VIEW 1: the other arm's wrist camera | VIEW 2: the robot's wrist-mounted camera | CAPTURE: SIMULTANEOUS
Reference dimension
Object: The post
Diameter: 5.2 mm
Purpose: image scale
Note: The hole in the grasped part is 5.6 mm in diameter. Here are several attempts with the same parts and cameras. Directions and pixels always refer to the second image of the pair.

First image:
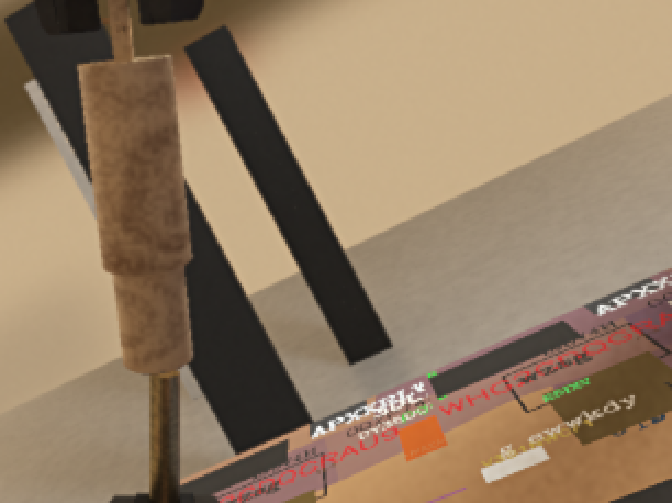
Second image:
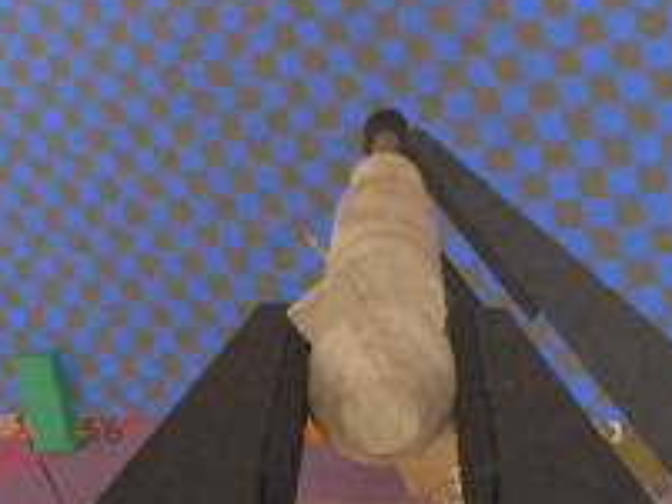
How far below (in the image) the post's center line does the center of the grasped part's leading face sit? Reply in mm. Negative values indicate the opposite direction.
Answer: 1
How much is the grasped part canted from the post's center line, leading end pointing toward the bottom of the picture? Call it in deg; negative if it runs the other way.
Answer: -9
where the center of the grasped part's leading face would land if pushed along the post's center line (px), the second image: [385, 187]

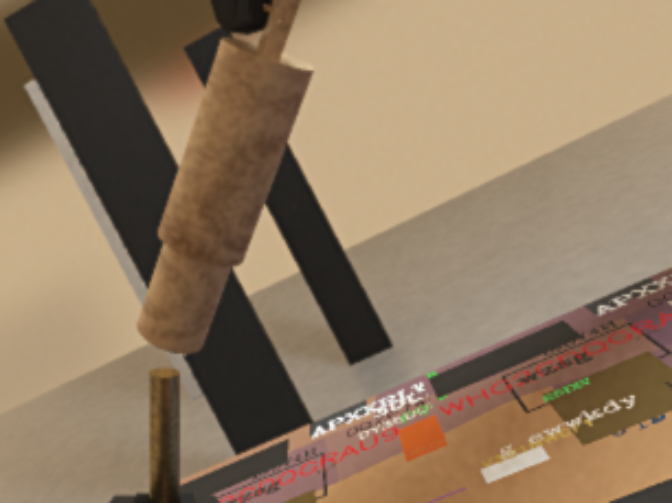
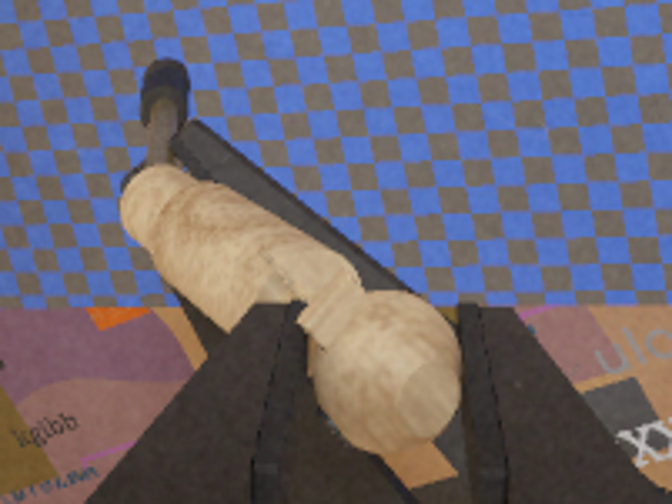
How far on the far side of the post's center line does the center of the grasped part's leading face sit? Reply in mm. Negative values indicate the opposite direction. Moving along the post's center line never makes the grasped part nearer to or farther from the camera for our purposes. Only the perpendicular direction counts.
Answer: -1
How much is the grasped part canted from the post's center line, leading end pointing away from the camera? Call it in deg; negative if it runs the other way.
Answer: 3
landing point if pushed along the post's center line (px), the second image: [157, 191]

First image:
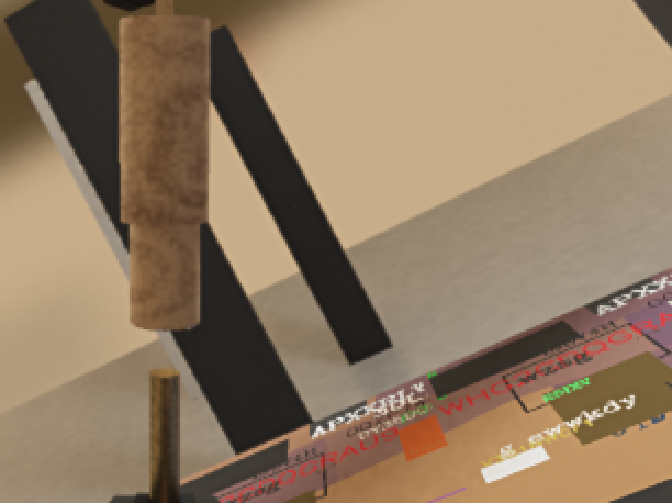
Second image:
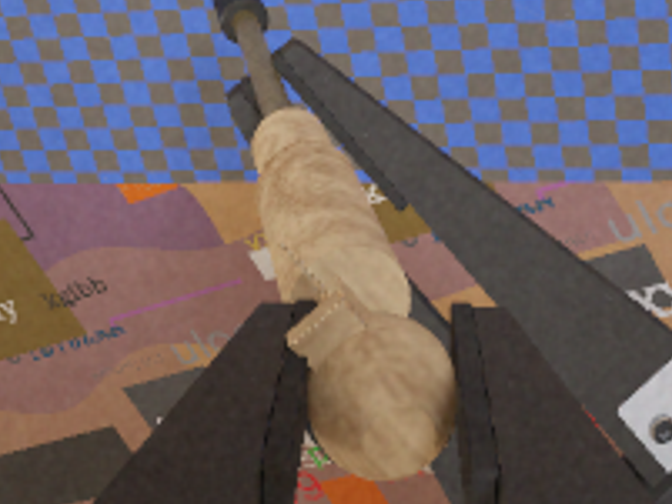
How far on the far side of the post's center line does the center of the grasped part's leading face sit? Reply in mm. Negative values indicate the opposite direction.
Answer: 0
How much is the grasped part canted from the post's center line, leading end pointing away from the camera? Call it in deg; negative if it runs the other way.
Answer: 0
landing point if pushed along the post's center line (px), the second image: [282, 123]

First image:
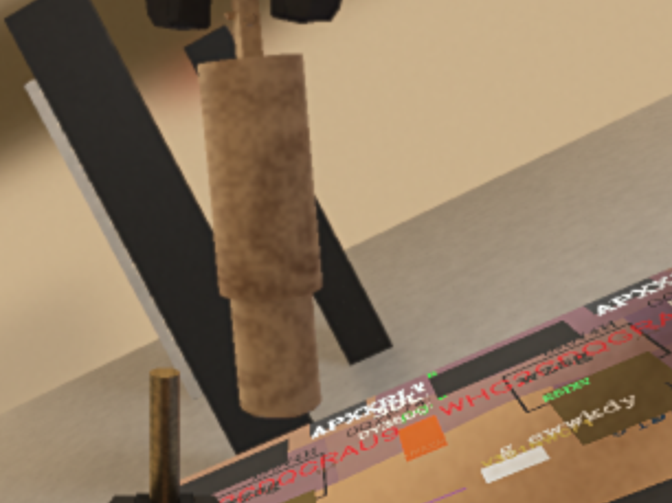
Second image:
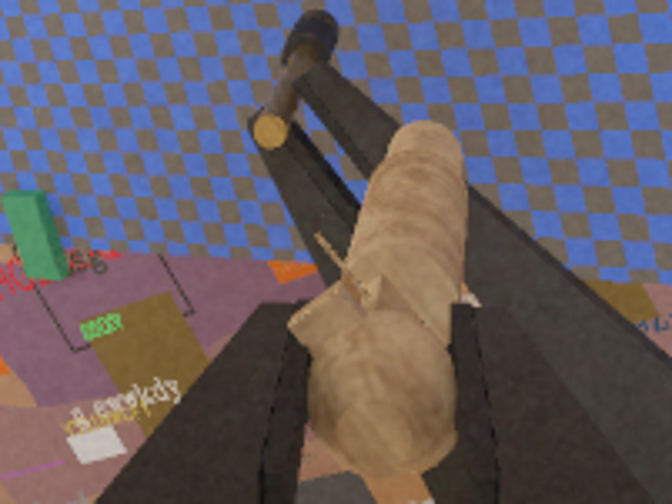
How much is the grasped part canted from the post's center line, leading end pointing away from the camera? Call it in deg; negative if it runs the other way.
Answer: -5
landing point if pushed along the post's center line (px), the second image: [425, 153]

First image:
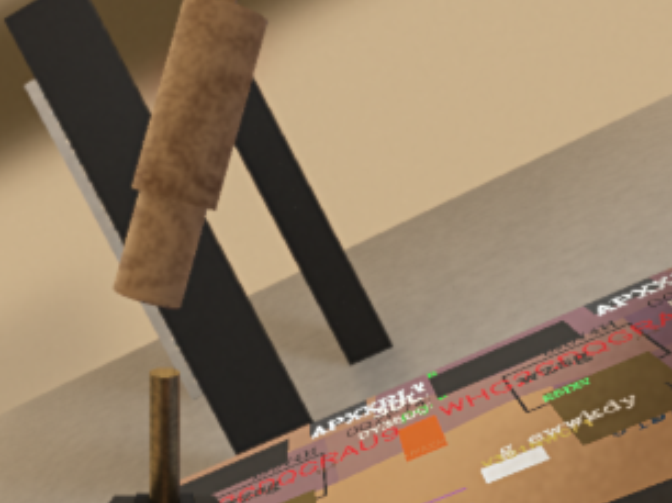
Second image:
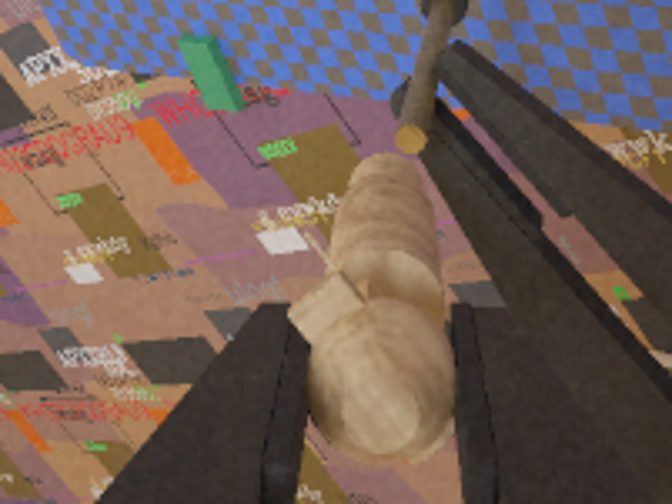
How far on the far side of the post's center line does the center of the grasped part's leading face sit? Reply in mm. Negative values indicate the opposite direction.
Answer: 3
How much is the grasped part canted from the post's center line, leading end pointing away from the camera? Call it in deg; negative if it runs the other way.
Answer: 16
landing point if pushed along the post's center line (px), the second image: [396, 150]
